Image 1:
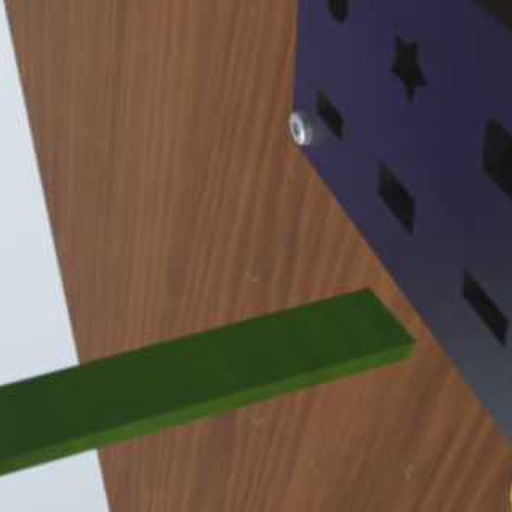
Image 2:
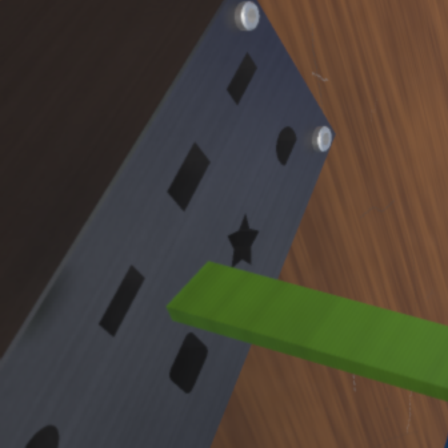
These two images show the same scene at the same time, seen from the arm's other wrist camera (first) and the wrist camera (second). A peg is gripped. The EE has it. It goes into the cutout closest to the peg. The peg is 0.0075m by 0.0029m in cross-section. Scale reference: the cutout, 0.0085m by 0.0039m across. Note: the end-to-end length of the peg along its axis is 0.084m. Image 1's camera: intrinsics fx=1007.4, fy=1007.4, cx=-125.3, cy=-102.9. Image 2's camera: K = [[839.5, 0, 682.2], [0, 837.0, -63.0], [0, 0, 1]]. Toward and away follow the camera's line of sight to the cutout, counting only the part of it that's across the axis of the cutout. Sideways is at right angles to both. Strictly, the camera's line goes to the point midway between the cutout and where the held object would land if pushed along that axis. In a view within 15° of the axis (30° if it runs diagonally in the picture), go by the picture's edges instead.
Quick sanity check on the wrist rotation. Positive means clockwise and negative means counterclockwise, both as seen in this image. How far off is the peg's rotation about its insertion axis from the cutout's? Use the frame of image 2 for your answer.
11°
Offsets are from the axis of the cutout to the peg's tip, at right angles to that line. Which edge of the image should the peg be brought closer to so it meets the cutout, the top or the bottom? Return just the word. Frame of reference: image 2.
bottom
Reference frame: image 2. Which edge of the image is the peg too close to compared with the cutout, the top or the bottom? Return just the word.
top
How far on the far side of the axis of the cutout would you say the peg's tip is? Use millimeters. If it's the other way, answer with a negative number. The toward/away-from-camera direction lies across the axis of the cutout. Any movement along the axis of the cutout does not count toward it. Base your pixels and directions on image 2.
-1.1
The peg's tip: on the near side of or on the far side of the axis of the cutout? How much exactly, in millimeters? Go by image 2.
1.1 mm to the near side
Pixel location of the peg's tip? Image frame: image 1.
(388, 321)
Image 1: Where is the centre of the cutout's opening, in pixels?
(483, 306)
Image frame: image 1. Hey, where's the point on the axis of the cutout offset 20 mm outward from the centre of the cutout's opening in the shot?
(305, 321)
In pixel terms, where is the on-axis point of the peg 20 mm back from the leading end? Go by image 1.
(234, 364)
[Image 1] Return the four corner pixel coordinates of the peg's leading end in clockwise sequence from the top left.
(369, 286), (416, 341), (409, 358), (363, 303)
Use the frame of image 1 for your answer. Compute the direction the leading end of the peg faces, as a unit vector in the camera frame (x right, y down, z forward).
[0.96, -0.13, 0.24]
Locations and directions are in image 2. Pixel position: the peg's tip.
(190, 290)
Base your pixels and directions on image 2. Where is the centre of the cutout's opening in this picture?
(122, 300)
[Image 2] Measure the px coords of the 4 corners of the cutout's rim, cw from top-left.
(131, 264), (145, 278), (113, 337), (98, 324)
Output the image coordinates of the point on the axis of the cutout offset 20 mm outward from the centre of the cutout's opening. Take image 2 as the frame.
(261, 294)
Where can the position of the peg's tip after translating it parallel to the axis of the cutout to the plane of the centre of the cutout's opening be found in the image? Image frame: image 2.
(118, 293)
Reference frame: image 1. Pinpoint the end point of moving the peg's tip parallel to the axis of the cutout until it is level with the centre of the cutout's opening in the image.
(480, 314)
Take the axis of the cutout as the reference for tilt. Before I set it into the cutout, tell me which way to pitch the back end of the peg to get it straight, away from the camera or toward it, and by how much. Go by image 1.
Away from the camera by 13°
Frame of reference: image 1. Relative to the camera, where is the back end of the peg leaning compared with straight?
Toward the camera
